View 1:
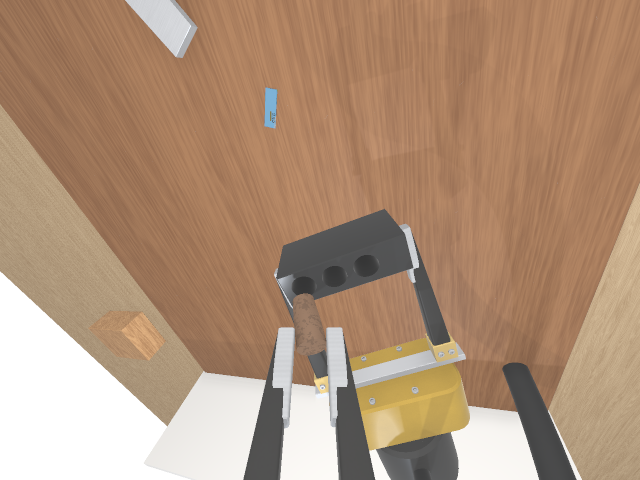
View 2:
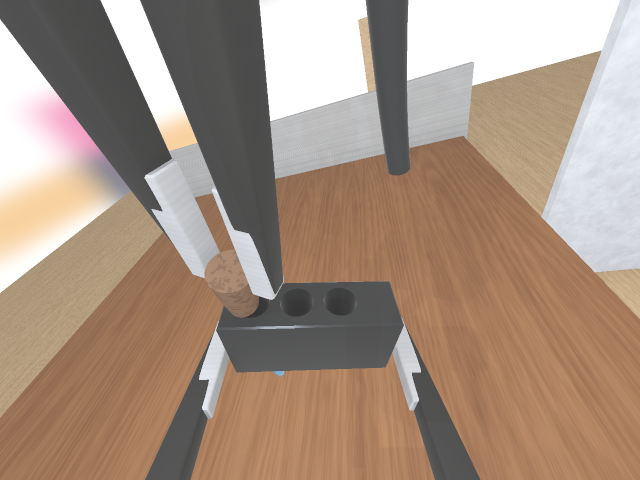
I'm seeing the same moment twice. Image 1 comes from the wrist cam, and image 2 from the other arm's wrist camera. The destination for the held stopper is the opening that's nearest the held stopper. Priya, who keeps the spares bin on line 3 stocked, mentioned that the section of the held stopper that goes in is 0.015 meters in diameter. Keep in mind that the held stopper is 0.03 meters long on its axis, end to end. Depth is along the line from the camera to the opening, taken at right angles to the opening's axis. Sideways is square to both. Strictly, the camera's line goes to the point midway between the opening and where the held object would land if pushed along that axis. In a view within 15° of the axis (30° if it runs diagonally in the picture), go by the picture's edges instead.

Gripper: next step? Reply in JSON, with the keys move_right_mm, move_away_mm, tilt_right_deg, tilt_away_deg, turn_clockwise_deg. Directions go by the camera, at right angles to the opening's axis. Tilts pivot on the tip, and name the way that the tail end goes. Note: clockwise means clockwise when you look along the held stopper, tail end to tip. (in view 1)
{"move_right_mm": 0.1, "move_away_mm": -4.9, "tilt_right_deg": -11, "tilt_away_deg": -12, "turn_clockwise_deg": 0}
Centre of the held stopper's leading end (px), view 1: (303,300)
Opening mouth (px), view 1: (303,286)
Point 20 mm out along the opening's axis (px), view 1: (303,309)
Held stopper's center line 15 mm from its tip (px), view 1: (307,322)
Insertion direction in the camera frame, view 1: [-0.03, -0.45, 0.89]
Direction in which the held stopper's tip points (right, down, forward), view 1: [-0.20, -0.62, 0.75]
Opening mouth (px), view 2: (253,302)
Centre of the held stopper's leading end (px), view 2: (243,302)
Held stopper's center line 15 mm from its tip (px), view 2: (237,288)
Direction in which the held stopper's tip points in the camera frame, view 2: [-0.11, 0.56, 0.82]
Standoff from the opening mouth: 7 mm
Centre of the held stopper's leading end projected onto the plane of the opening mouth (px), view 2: (246,311)
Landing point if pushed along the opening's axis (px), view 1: (303,293)
